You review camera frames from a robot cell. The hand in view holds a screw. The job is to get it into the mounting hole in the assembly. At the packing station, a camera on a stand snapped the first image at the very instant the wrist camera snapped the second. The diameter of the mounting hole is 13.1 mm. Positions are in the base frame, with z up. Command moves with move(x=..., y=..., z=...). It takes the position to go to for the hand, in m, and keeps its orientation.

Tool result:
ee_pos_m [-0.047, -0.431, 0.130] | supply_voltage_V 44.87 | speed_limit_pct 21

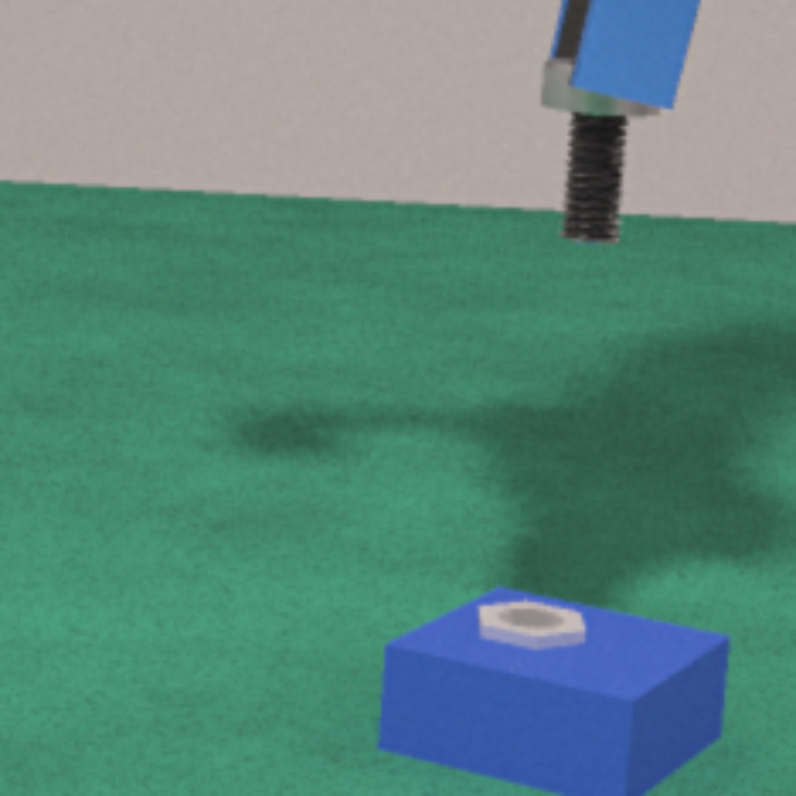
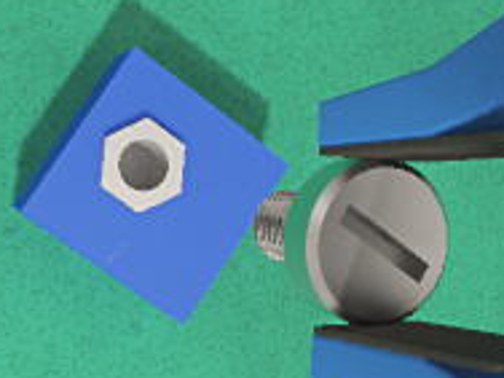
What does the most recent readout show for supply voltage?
44.87 V
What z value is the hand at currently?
0.130
